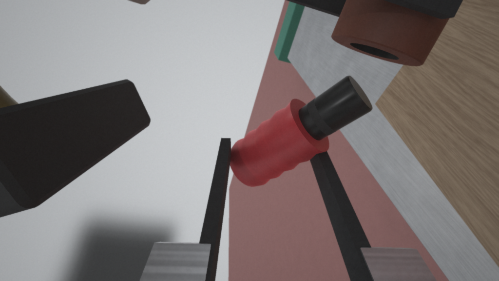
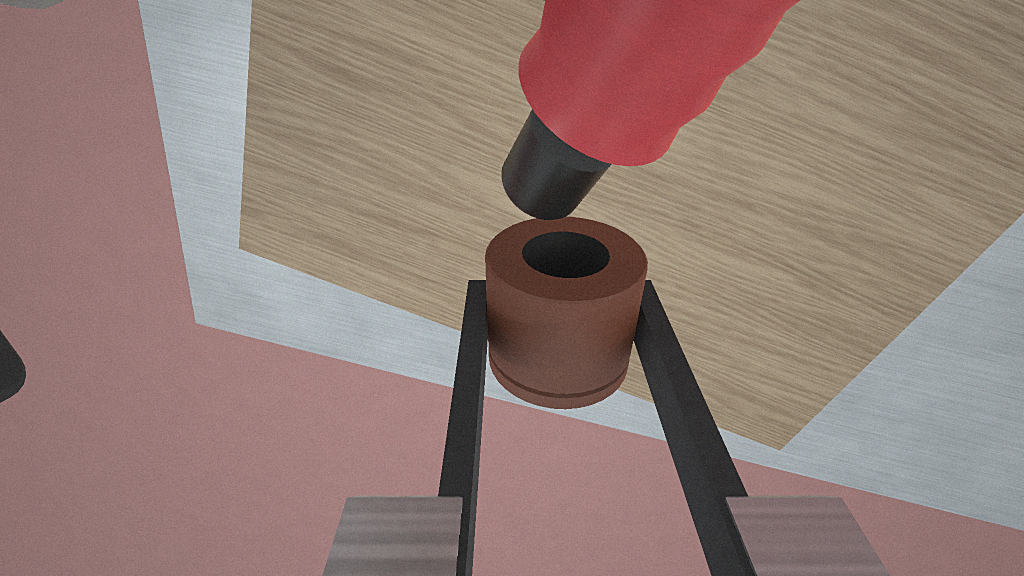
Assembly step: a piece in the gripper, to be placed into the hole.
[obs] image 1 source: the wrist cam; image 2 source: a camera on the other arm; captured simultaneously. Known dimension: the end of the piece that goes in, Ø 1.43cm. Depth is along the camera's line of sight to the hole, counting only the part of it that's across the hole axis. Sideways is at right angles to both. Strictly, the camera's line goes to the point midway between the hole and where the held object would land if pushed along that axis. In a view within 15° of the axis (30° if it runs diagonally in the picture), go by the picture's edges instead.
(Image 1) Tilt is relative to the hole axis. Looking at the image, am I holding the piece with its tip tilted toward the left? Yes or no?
No
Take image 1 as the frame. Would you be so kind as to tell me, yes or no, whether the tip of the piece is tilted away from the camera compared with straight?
No
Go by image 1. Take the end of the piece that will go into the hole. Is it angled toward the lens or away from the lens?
Toward the lens
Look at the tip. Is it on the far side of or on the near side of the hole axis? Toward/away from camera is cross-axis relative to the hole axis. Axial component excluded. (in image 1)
Near side
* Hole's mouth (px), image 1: (373, 51)
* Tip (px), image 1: (360, 92)
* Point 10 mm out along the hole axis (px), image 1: (359, 80)
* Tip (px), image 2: (539, 186)
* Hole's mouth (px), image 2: (565, 253)
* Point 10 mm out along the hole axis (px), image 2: (569, 204)
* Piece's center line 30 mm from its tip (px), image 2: (639, 35)
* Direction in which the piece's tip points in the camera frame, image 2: [-0.35, 0.42, 0.84]
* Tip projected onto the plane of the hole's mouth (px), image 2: (537, 253)
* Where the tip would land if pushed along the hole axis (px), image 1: (381, 51)
